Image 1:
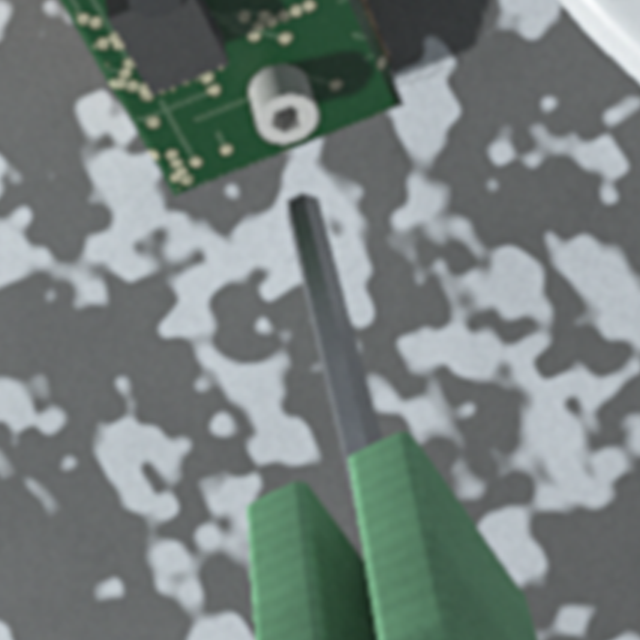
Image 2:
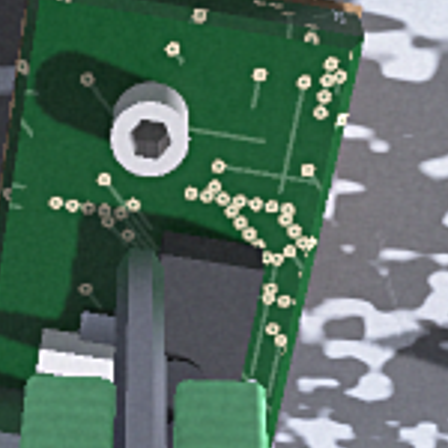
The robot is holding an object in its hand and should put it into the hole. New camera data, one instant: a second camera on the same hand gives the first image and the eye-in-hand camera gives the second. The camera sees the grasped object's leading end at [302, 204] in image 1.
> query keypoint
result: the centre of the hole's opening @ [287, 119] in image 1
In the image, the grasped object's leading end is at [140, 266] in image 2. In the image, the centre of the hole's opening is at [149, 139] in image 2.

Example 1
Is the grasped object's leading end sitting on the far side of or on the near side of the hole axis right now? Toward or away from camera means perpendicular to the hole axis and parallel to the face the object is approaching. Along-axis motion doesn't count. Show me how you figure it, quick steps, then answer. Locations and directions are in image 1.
Image 1: tip at [302, 204], hole at [287, 119]
Image 2: tip at [140, 266], hole at [149, 139]
Let g be the gap along the axis, d the offset away from image 1's camera, and s the offset to the right in image 1
s ≈ -0.8 mm
In image 1 it looks 7.9 mm out along the axis: 0.66 g + 0.75 d = 7.9
In image 2 it looks 9.4 mm out along the axis: 0.33 g - 0.91 d - 0.27 s = 9.4
Solving: g = 16.6 mm, d = -4.1 mm
Answer: Near side

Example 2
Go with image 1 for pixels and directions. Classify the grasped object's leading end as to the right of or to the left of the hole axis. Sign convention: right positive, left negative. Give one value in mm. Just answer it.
-0.8

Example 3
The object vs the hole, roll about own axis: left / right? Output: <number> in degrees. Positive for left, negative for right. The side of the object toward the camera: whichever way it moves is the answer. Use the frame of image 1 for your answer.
8

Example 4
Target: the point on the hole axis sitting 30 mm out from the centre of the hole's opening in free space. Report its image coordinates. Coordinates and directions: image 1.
[348, 338]

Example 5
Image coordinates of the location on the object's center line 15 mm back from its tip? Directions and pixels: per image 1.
[332, 326]

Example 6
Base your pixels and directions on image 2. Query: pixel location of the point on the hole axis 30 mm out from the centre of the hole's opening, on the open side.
[144, 284]

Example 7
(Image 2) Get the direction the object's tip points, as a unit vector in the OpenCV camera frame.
[0.03, -0.48, 0.88]

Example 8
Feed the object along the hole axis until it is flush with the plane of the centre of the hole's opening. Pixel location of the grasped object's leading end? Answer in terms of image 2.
[143, 187]

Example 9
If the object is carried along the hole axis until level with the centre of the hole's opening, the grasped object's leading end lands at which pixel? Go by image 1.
[271, 92]
